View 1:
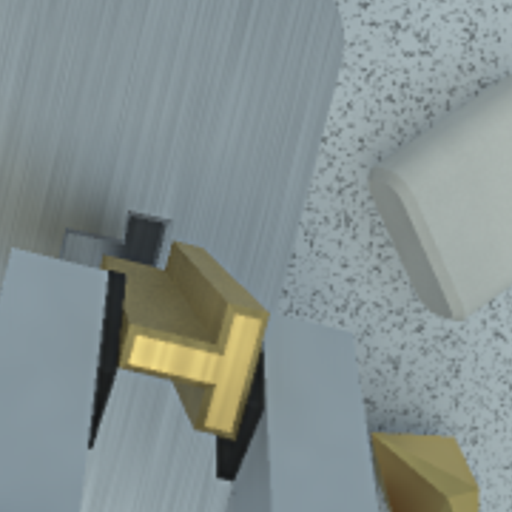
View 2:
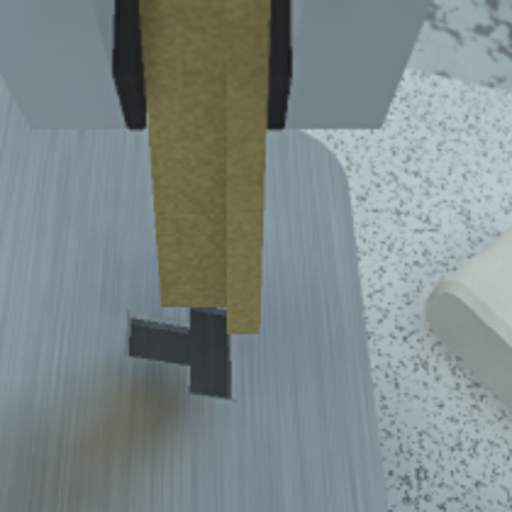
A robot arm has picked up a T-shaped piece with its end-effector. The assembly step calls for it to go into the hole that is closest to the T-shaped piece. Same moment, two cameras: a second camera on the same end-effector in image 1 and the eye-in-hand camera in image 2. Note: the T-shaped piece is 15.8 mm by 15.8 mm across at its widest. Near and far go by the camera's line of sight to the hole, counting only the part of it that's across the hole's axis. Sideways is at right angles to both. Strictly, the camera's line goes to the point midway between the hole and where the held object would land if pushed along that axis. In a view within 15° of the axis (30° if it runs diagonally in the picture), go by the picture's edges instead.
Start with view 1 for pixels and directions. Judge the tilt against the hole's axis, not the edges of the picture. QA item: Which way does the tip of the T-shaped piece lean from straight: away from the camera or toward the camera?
The tip leans 17° away from the camera.
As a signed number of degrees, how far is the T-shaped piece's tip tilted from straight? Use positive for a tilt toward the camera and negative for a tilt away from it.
-17°
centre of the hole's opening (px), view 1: (111,264)
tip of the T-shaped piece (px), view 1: (144,280)
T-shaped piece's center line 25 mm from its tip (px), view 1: (157,304)
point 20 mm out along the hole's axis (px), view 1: (153,287)
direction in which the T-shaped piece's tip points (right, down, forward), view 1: [-0.11, -0.18, 0.98]
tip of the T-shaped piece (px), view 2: (210,296)
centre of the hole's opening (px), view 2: (182,341)
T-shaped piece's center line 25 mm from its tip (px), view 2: (208,195)
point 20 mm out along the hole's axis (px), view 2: (216,273)
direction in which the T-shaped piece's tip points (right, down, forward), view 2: [0.00, 0.70, 0.71]
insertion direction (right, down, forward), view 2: [-0.30, 0.67, 0.68]
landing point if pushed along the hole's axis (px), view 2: (187,342)
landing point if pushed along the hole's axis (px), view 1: (116,265)
